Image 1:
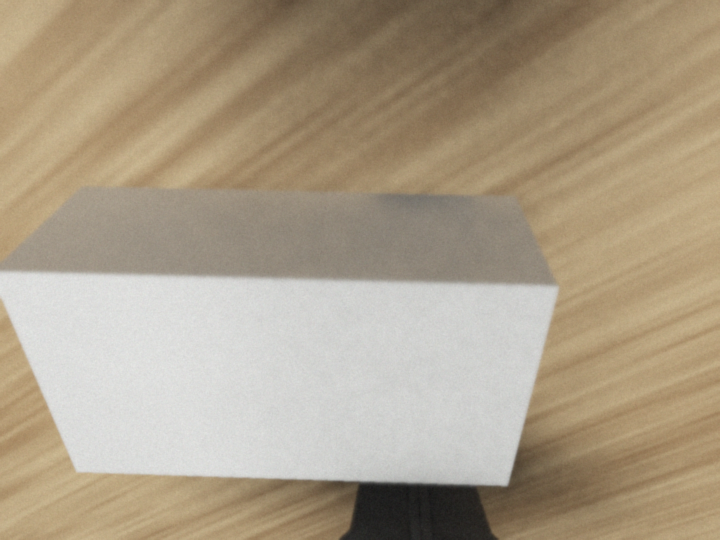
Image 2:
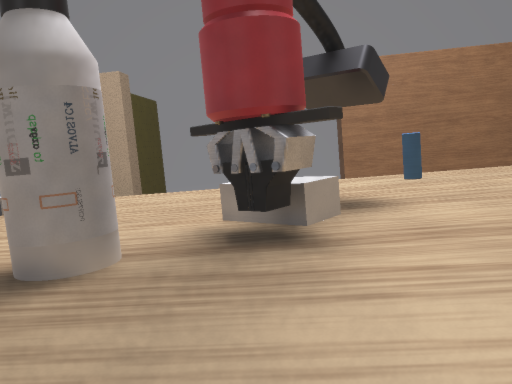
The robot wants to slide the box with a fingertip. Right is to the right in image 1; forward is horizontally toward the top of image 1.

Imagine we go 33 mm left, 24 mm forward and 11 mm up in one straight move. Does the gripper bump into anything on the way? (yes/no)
yes
